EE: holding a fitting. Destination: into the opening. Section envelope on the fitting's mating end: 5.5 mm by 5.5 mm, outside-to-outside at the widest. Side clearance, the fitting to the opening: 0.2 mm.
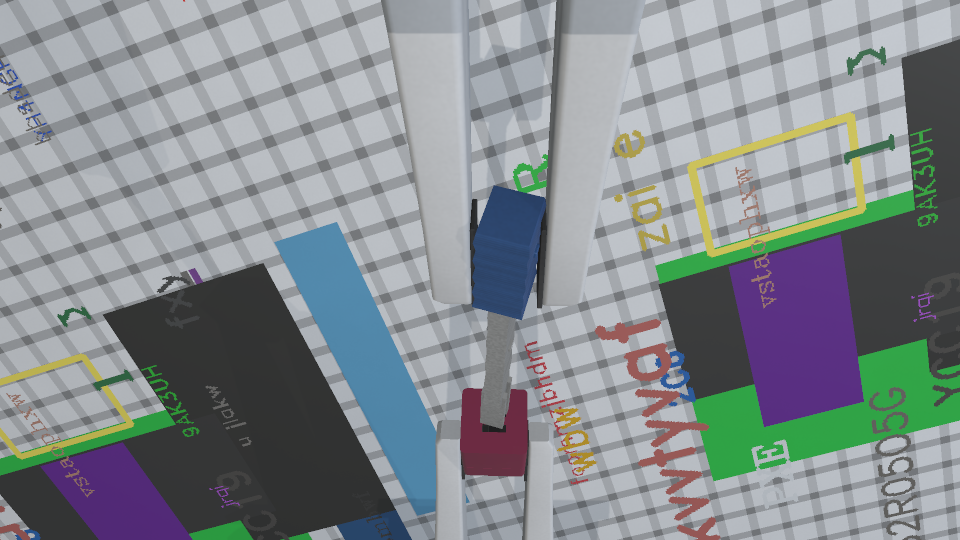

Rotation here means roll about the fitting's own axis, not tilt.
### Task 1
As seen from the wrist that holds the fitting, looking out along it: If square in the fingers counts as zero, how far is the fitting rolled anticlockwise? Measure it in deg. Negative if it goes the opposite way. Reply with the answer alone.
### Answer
-15
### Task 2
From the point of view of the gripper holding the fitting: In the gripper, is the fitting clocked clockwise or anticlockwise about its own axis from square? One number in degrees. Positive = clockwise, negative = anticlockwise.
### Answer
+15
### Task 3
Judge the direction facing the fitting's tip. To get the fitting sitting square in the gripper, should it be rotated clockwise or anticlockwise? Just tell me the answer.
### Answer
clockwise
